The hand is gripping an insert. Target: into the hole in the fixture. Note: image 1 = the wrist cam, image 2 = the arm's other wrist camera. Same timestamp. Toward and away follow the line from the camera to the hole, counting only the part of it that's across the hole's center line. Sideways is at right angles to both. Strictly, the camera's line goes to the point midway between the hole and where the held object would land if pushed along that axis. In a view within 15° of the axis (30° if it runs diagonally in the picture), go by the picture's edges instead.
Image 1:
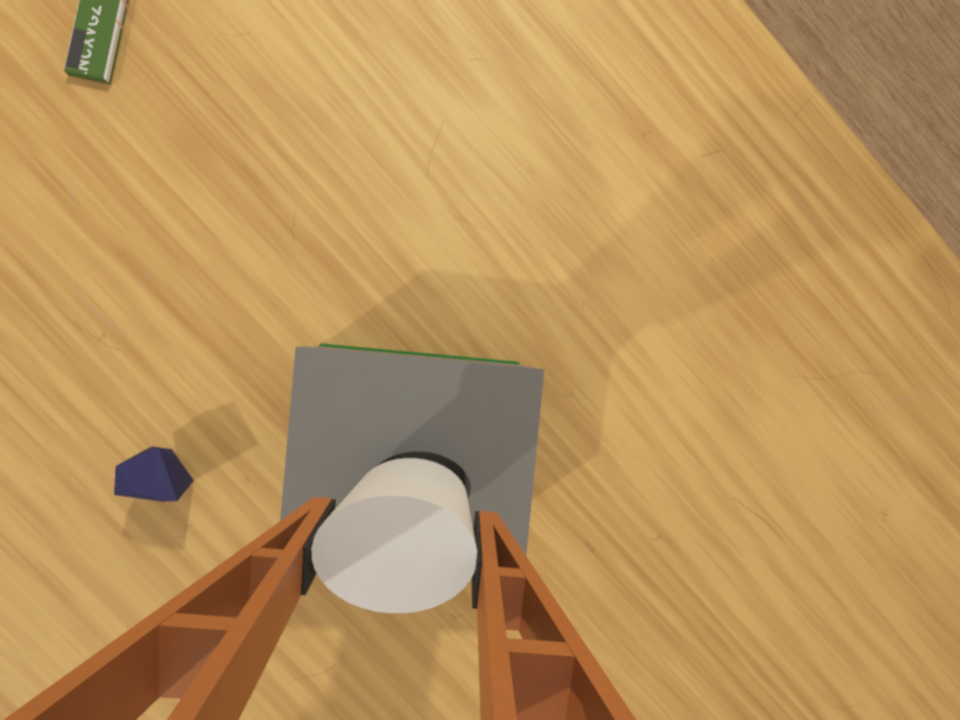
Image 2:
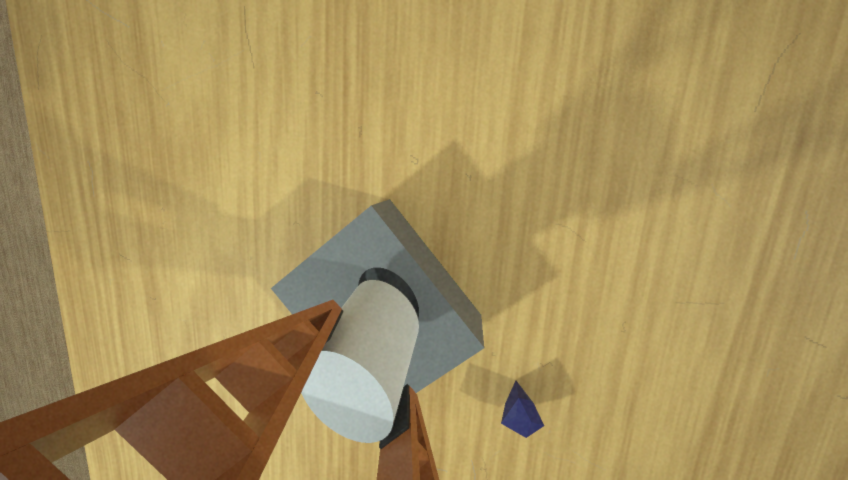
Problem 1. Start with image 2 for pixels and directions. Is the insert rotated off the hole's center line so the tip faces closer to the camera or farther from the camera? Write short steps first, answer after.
If it were straight, the insert would be seen about 25° from end-on
It's seen about 30° from end-on
Its back end leans 30 - 25 = 5° farther from the camera, so its tip points closer to the camera
=> Closer
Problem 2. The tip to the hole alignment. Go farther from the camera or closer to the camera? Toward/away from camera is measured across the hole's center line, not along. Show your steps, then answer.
Image 2: tip at [386, 313], hole at [388, 300]
Image 1: tip at [412, 497], hole at [419, 487]
Let g be the gap along the axis, d the offset away from image 2's camera, and s the offset to the right in image 2
s ≈ 2.2 mm
In image 2 it looks 5.3 mm out along the axis: 0.39 g + 0.92 d - 0.02 s = 5.3
In image 1 it looks 2.7 mm out along the axis: 0.27 g - 0.94 d + 0.22 s = 2.7
Solving: g = 11.5 mm, d = 0.9 mm
=> Closer
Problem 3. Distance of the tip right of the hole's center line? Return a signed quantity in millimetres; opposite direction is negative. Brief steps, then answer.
Tip at [386, 313], hole at [388, 300]
Gap along the axis ≈ 11.6 mm
Pushed straight in, it lands at [391, 304]
Its miss has a component of 4.8 px right
Scale that way ≈ 2.19 px/mm
Offset = 4.8 / 2.19 = 2.2 mm
=> 2.2
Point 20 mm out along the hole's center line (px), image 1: [420, 506]
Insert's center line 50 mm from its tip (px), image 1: [396, 548]
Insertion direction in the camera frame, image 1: [-0.12, -0.03, 0.99]
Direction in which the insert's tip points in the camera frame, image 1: [-0.06, 0.05, 1.00]
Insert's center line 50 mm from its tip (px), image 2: [349, 389]
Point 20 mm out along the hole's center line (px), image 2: [378, 316]
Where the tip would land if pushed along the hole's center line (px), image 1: [412, 487]
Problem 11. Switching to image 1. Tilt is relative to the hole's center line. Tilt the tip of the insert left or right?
Left
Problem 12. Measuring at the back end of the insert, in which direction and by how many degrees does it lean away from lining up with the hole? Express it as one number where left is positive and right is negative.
+4°
